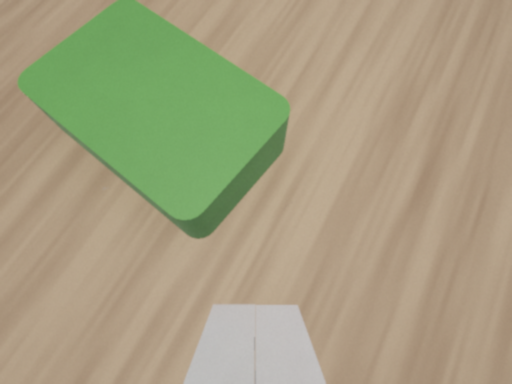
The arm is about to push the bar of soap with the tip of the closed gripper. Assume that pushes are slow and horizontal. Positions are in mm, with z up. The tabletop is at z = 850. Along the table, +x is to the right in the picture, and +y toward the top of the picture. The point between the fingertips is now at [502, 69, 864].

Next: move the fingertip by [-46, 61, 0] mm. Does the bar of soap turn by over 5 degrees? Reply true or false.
true
